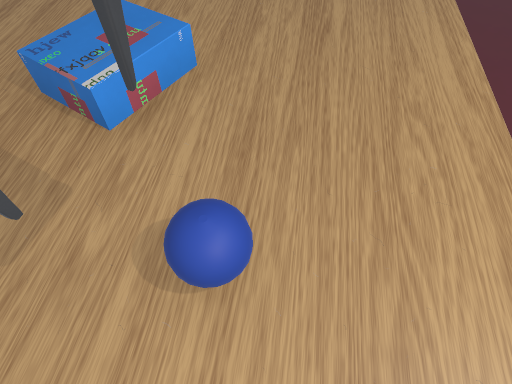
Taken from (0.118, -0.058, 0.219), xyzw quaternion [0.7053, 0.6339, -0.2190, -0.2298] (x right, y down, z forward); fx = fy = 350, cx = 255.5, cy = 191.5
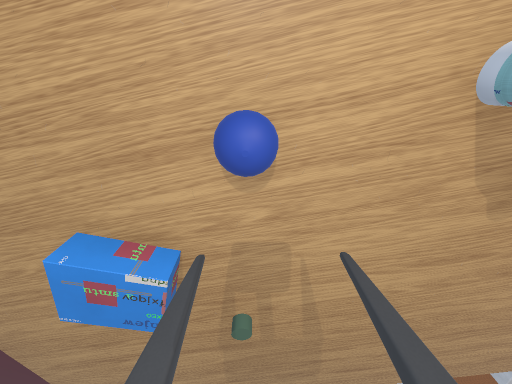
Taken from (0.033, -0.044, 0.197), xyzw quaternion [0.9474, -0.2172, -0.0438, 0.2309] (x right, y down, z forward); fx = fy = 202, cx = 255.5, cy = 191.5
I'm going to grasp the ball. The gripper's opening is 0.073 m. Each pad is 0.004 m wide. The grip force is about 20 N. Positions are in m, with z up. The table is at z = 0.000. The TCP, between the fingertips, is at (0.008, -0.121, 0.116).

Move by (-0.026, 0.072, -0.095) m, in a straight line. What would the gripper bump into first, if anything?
The ball

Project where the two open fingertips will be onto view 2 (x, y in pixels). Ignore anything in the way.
(154, 124) and (242, 123)

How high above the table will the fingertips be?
0.021 m
